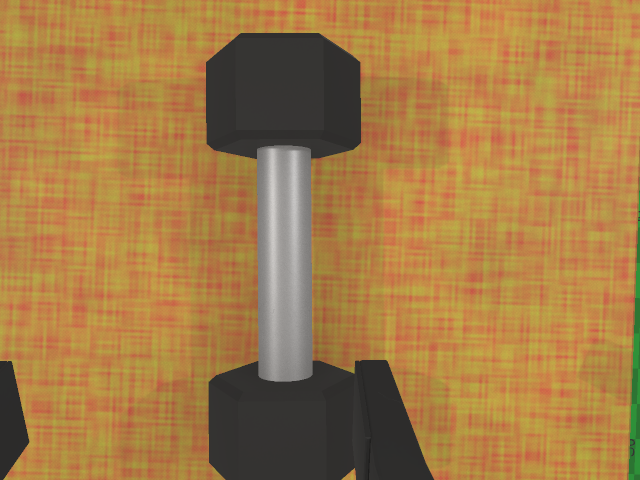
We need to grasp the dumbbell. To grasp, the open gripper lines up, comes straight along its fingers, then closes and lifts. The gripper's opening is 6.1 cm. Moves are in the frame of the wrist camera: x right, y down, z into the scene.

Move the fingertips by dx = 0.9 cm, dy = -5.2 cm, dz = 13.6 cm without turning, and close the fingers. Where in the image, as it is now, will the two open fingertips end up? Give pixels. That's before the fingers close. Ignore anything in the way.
(214, 189) and (355, 189)

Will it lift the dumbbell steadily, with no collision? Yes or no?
No
